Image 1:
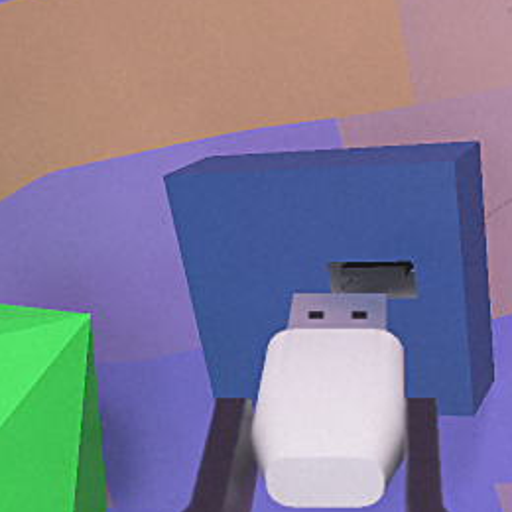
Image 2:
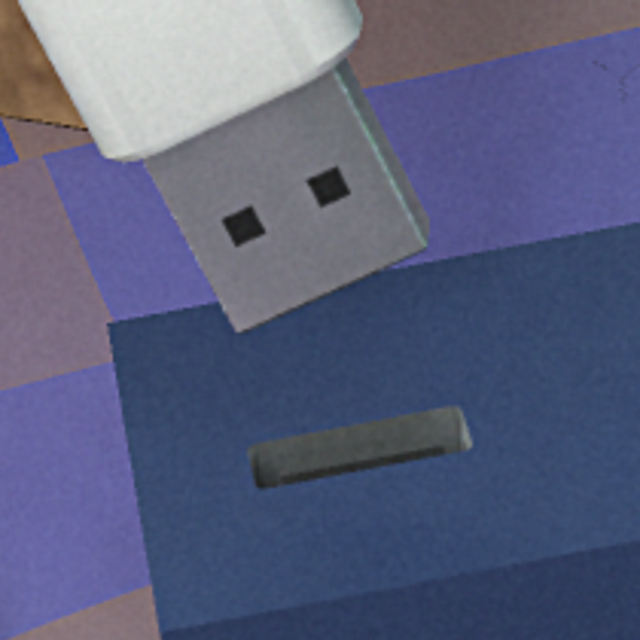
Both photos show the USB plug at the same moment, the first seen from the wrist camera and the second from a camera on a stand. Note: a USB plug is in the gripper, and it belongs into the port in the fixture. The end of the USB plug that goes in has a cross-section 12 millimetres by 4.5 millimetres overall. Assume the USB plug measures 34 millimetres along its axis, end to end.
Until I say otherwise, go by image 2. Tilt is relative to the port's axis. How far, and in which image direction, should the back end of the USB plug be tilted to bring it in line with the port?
18° to the right
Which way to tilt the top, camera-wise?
Toward the camera.
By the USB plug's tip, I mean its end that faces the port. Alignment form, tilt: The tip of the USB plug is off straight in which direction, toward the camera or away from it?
The tip is off straight by 11° toward the camera.
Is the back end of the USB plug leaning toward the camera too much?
No
